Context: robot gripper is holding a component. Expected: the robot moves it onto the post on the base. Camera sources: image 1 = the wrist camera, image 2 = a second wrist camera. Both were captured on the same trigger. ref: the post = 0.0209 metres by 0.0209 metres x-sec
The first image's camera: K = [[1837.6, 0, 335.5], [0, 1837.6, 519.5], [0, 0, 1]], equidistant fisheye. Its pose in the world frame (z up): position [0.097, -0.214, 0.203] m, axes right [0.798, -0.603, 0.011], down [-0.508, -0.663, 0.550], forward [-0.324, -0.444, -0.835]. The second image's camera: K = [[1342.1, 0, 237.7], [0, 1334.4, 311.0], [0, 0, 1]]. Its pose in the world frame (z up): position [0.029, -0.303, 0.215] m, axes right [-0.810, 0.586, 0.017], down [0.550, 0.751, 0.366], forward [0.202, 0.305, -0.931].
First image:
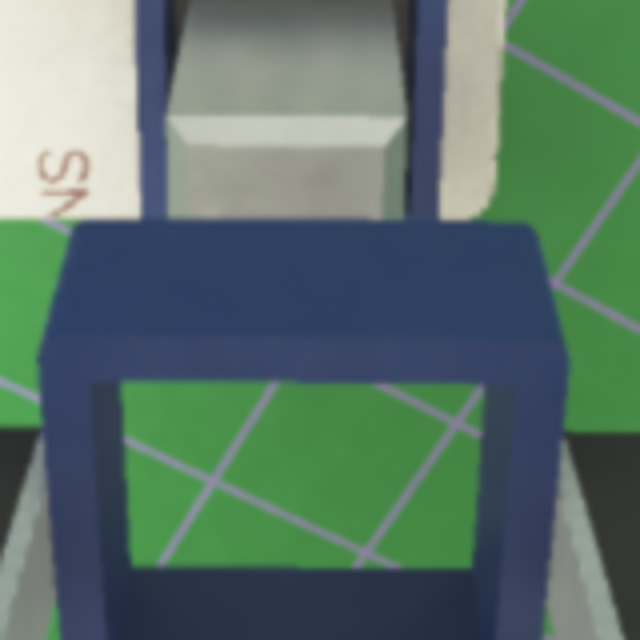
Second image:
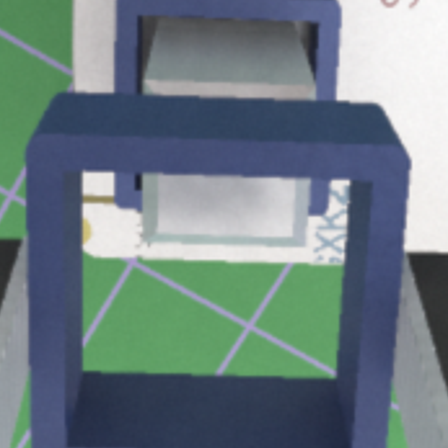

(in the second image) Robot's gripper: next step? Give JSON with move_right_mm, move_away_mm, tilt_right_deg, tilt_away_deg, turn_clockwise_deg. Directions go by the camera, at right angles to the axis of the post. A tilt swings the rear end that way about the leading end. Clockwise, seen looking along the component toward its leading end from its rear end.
{"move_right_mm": 1.7, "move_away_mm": 0.1, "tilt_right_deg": 0, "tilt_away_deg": 0, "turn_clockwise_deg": 0}

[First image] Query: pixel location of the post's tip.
[285, 234]

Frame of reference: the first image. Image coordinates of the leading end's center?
[302, 420]

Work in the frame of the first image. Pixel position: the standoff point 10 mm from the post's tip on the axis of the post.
[284, 283]

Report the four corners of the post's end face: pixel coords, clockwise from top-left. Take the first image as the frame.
[188, 144], [384, 146], [378, 320], [191, 318]

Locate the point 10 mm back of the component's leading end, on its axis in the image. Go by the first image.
[302, 494]

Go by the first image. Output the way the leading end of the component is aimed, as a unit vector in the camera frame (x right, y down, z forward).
[-0.01, -0.56, 0.83]

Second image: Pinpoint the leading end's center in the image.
[213, 255]

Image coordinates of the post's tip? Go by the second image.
[227, 170]

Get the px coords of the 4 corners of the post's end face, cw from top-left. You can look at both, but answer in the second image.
[159, 100], [299, 104], [292, 237], [157, 233]

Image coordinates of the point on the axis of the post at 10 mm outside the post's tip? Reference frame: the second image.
[228, 193]

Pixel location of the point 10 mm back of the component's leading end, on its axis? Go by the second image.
[213, 289]

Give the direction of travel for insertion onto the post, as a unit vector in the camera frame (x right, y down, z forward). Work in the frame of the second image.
[-0.02, -0.37, 0.93]

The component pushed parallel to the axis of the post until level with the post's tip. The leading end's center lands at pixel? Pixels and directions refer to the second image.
[213, 169]

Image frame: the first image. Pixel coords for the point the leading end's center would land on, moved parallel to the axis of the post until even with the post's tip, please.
[304, 234]

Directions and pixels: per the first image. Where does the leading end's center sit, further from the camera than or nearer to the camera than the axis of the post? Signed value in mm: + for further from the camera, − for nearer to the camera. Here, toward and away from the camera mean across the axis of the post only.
0.0
